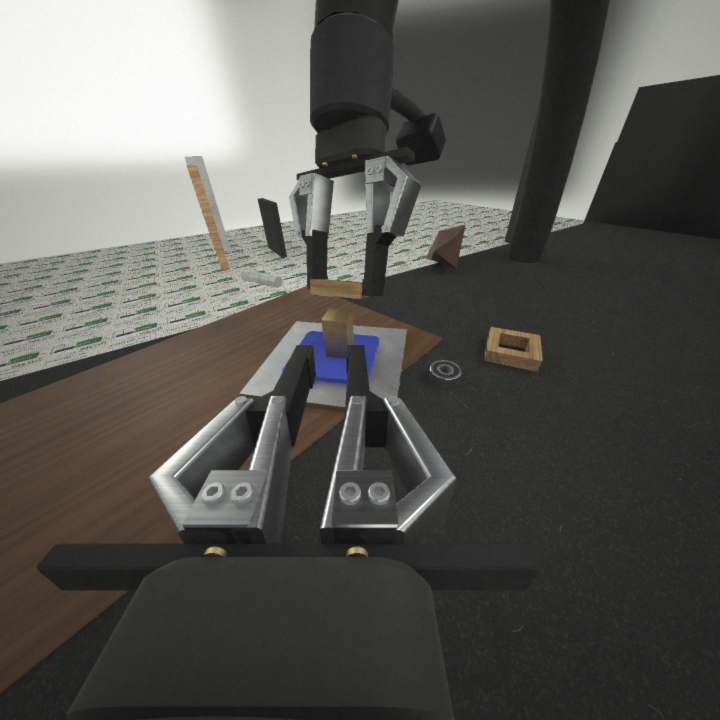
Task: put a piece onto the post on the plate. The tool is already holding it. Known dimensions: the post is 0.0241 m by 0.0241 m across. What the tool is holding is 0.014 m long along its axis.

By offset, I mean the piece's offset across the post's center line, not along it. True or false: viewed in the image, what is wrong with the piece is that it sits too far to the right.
True

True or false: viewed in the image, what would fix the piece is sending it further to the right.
False

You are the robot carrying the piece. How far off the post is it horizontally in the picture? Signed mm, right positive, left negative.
+7.0 mm

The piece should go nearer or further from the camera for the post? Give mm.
Nearer, 19.7 mm.

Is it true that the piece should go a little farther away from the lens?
No

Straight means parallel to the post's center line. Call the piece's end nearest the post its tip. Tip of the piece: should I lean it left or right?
Right.

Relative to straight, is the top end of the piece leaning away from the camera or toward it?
It leans 19 degrees away from the camera.
